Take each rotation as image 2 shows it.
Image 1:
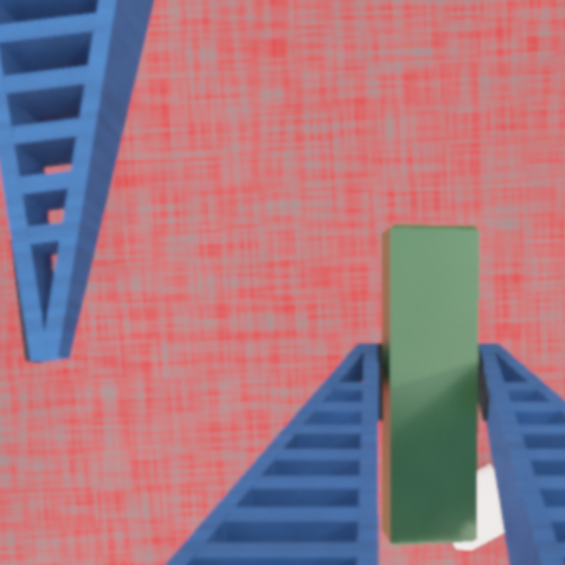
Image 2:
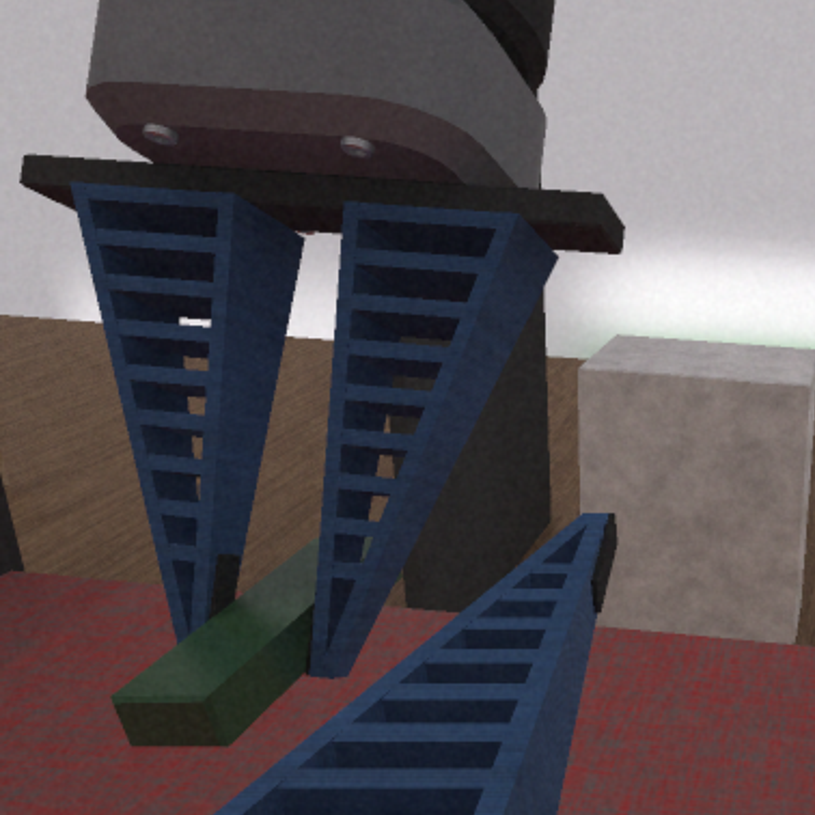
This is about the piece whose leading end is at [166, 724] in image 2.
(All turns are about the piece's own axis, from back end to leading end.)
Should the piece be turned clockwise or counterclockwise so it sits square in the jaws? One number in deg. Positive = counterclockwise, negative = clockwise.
-9
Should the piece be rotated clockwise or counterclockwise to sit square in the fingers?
clockwise
